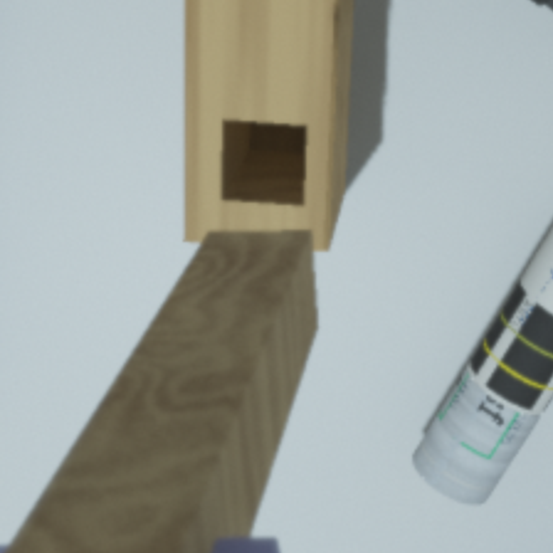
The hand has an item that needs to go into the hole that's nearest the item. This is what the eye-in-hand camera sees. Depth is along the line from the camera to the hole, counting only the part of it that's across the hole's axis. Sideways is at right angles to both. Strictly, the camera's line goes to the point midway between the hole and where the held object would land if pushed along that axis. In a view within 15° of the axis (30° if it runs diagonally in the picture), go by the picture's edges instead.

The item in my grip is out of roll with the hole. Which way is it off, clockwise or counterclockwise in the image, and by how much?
Counterclockwise, by 6°.
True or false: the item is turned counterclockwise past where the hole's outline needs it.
True
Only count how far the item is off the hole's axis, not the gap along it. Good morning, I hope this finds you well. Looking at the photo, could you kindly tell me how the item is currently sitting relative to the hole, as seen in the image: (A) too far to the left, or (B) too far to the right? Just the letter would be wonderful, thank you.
B
